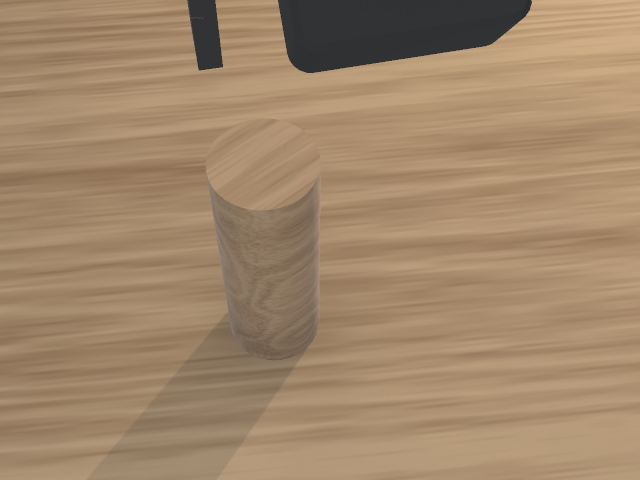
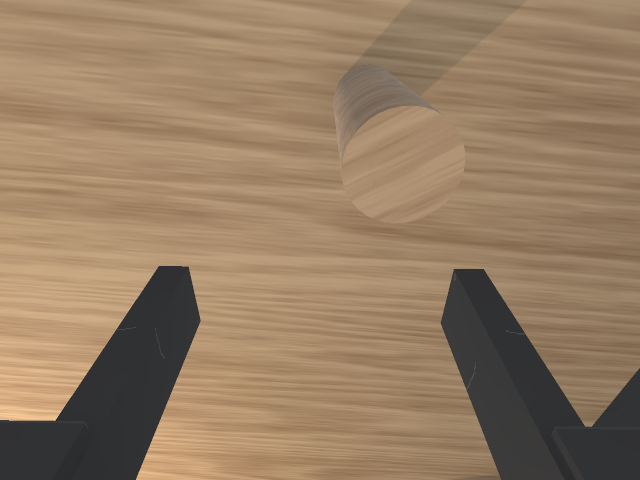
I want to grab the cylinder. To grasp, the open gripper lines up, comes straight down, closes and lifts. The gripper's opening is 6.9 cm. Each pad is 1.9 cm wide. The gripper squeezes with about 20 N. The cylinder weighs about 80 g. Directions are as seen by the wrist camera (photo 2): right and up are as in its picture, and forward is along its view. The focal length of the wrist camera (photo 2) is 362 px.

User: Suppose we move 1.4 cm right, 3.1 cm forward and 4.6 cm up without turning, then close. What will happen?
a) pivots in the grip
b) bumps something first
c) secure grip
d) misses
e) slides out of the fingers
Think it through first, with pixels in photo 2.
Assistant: Open fingertips: (263, 152) and (452, 153)
Their height above the table: 9.4 cm
Way in: clear.
The fingers overlap it by 1.9 cm from their tips.
Width at the pads: 4.0 cm
Once gripped, the pads press on it head-on.
Weight: about 80 g
Center of mass: (379, 125), 0.1 cm horizontally from the middle of where it's gripped
The pads can hold that.
Answer: c
